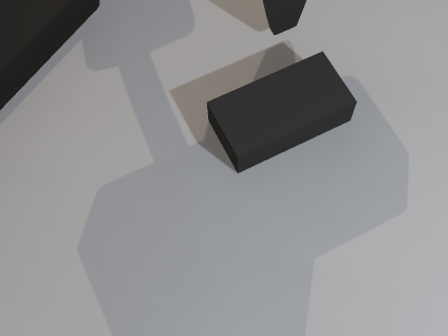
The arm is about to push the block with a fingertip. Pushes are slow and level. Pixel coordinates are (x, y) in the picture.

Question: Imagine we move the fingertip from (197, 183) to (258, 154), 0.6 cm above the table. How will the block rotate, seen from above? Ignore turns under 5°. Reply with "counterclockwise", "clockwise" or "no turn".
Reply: counterclockwise
